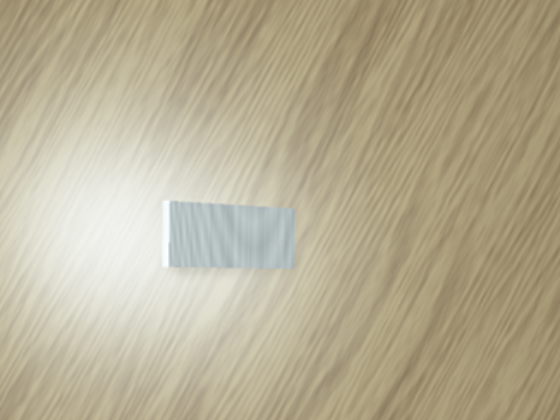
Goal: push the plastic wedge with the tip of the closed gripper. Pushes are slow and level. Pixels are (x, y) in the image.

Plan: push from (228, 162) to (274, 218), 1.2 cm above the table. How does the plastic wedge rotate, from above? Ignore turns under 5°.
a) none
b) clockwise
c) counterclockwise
b
